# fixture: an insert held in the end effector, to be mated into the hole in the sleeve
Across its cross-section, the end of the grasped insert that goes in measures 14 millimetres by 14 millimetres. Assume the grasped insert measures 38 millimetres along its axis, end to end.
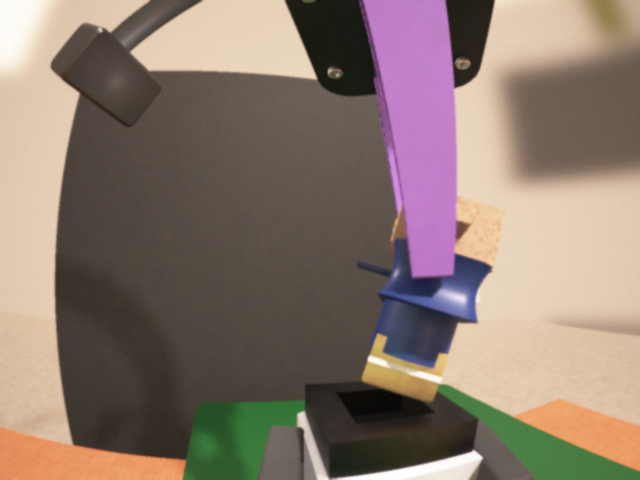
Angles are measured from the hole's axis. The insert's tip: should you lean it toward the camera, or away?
away
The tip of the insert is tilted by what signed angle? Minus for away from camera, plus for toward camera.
+9.9°
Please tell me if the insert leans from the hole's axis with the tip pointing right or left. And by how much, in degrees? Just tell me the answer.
16.1 deg left
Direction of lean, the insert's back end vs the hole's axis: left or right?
Right
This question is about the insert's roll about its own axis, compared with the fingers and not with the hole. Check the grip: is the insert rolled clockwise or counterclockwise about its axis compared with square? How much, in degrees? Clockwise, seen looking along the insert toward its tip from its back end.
1.1 deg counterclockwise
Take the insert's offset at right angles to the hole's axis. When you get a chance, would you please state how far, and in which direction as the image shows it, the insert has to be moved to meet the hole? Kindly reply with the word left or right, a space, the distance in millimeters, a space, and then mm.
left 2.4 mm
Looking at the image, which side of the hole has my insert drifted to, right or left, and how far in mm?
Right, 2.4 mm
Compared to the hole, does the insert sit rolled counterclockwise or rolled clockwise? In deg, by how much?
23.9 deg clockwise
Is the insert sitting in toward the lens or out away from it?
out
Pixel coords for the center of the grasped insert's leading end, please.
(395,386)
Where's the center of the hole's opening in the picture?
(382,402)
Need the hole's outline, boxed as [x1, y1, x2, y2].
[335, 386, 436, 424]
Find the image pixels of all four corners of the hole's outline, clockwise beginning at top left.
(335,392), (403,386), (436,412), (356,424)
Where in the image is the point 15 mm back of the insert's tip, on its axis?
(419,317)
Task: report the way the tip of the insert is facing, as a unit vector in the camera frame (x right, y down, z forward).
[-0.32, 0.93, -0.16]
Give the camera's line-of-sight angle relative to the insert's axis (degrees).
80.0
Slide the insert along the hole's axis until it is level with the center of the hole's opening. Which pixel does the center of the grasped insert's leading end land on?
(394,401)
